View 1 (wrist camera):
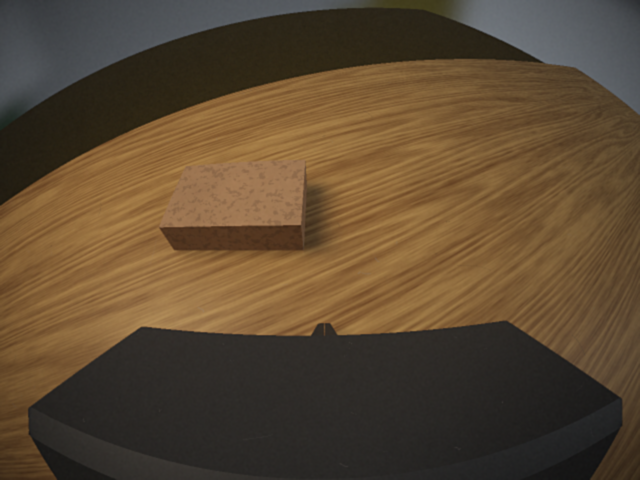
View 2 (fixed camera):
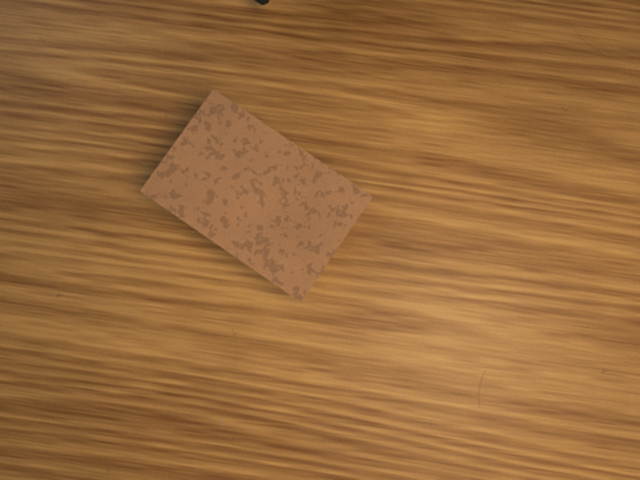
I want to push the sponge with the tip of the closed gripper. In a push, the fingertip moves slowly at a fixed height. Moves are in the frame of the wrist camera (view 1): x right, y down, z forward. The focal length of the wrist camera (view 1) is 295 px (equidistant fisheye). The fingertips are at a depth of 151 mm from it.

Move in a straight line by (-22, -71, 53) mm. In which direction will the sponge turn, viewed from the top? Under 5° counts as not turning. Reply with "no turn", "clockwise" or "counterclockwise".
counterclockwise

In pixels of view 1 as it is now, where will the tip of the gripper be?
(290, 203)

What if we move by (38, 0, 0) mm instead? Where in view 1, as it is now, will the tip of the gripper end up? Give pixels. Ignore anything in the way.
(394, 324)

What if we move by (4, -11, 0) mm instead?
(332, 307)

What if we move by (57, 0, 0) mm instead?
(427, 322)
